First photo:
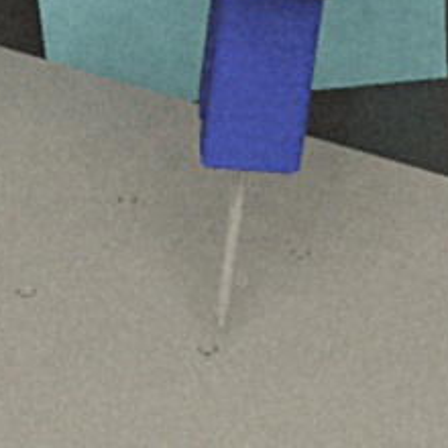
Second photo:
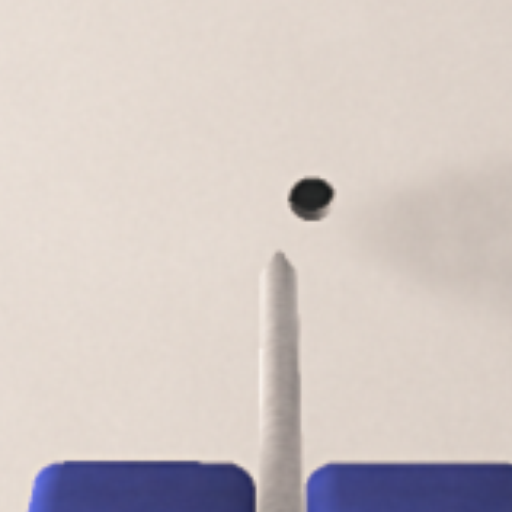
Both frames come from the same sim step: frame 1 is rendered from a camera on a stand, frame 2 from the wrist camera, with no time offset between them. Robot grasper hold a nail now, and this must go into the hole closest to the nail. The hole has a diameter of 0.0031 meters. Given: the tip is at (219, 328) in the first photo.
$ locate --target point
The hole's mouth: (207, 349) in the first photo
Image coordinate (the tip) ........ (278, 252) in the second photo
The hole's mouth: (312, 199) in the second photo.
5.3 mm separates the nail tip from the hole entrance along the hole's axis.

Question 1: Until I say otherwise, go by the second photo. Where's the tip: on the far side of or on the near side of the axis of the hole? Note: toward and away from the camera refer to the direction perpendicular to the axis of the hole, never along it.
far side
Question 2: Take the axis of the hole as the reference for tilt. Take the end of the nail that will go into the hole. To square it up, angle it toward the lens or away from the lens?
Away from the lens
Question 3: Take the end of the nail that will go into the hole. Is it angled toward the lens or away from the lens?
Toward the lens
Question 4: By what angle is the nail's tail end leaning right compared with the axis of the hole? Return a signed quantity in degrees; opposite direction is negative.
0
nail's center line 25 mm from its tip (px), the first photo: (238, 187)
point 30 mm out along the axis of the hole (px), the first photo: (216, 180)
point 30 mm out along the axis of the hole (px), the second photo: (321, 411)
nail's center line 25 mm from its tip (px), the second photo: (280, 469)
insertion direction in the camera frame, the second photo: [0.08, -0.41, 0.91]
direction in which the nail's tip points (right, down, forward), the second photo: [0.07, -0.47, 0.88]
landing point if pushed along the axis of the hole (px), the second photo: (279, 222)
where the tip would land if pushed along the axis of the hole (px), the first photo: (218, 357)
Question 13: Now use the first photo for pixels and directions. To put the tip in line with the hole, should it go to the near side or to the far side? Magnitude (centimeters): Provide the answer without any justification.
far side, 0.21 cm
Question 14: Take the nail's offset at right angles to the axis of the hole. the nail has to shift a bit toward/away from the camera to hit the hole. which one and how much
away, 2.1 mm
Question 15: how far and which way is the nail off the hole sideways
1.7 mm right
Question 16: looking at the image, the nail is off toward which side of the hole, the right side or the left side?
the right side
